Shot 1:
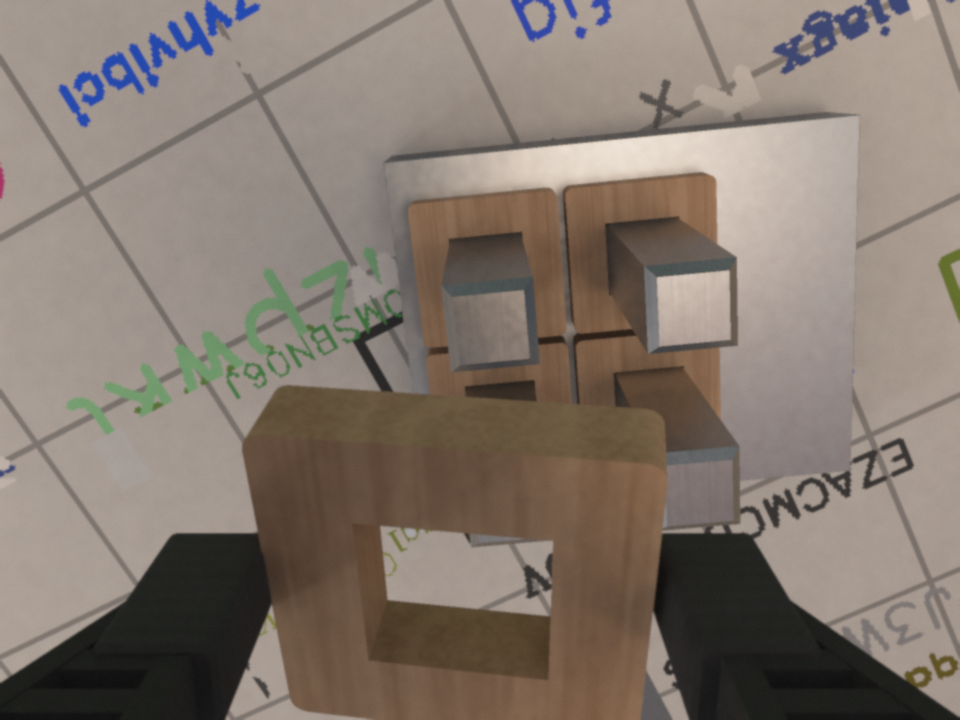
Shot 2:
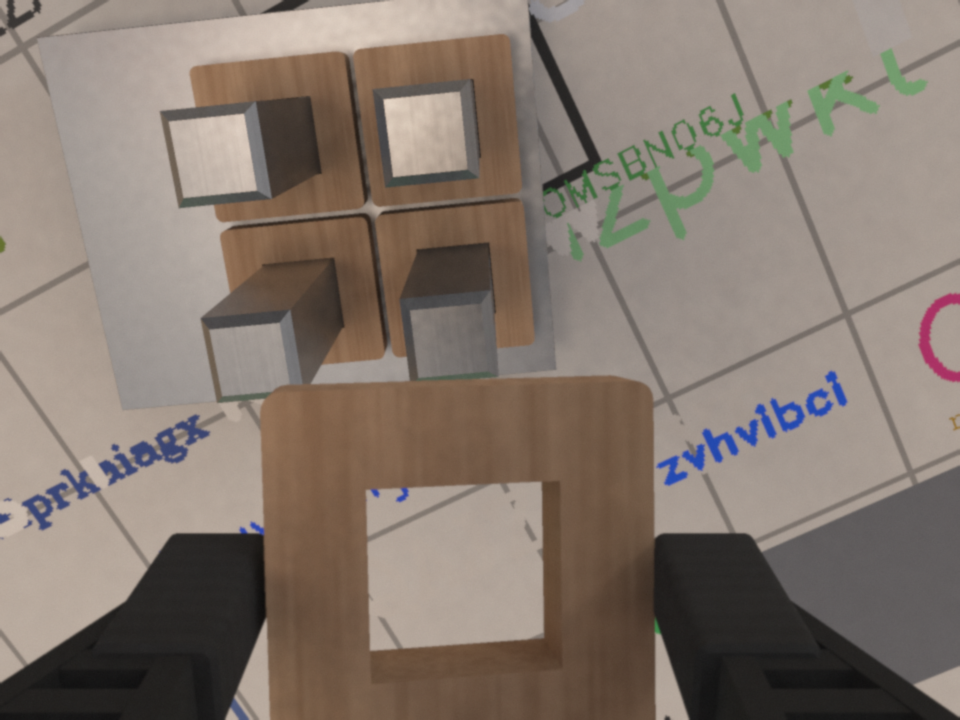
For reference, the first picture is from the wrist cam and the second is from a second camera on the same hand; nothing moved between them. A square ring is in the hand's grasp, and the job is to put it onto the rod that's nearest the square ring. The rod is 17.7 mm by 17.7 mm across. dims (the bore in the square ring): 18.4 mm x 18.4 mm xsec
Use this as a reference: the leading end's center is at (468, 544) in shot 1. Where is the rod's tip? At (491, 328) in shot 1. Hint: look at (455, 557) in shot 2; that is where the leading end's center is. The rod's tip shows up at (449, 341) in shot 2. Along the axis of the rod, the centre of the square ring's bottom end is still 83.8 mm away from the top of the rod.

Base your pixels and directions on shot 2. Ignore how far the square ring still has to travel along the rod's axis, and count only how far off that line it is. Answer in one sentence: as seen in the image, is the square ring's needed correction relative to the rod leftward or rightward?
Its needed correction is leftward.
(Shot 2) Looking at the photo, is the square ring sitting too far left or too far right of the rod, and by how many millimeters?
Too far right, 3.4 mm
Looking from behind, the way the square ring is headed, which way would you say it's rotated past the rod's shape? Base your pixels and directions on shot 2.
Clockwise.
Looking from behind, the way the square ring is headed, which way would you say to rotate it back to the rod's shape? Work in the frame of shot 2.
Counterclockwise.
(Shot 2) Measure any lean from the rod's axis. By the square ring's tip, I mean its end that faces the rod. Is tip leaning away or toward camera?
away
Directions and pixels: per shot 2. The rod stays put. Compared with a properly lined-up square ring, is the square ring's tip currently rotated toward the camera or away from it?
The tip is rotated 14.8° away from the camera.
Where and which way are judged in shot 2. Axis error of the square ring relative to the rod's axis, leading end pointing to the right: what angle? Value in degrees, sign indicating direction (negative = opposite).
-7.2
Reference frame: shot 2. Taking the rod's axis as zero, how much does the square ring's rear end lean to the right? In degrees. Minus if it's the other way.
7.2
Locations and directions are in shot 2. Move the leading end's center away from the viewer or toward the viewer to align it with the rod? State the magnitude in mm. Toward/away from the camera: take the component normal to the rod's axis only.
0.9 mm away
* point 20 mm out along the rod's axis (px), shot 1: (492, 358)
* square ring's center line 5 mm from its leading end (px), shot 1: (460, 579)
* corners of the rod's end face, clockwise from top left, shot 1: (452, 297), (523, 290), (529, 358), (459, 365)
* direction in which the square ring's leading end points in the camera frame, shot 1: [0.15, -0.51, 0.85]
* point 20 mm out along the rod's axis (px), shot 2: (445, 373)
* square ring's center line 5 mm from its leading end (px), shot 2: (462, 571)
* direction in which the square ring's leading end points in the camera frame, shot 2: [-0.15, -0.05, 0.99]
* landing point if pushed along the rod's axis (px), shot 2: (467, 338)
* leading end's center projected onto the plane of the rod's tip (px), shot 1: (473, 331)
